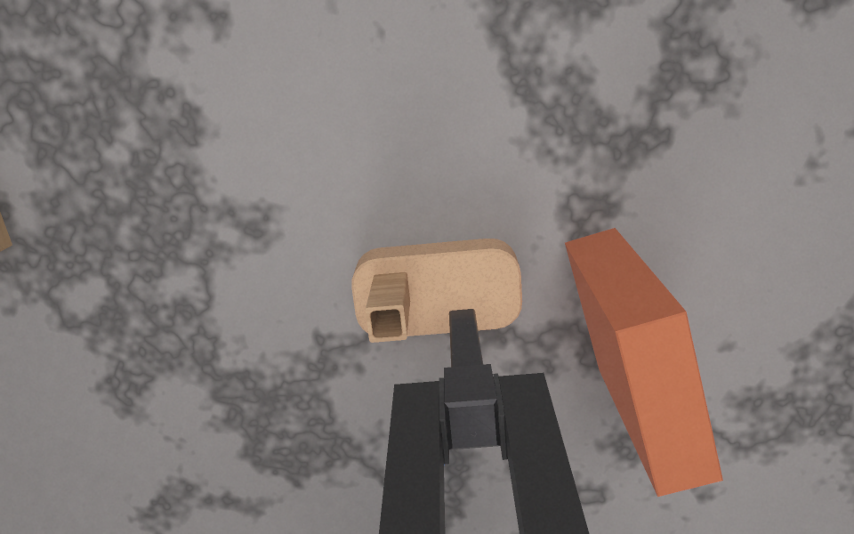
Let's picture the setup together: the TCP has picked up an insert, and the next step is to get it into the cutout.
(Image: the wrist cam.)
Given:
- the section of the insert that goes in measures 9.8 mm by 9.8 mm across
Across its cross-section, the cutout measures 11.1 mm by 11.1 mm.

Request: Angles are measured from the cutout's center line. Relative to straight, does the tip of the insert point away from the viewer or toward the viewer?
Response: away
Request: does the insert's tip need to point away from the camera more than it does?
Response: no
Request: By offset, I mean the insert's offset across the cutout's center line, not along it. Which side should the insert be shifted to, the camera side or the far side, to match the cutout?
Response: The far side, 2.8 mm.
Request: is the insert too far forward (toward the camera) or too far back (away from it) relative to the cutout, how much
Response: too far forward, 2.8 mm
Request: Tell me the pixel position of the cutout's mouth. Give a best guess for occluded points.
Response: [386, 323]
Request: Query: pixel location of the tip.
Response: [462, 321]
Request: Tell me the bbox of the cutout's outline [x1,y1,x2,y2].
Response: [369, 309, 402, 338]
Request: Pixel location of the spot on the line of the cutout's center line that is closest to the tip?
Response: [385, 325]
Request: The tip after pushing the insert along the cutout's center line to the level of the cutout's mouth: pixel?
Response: [462, 320]
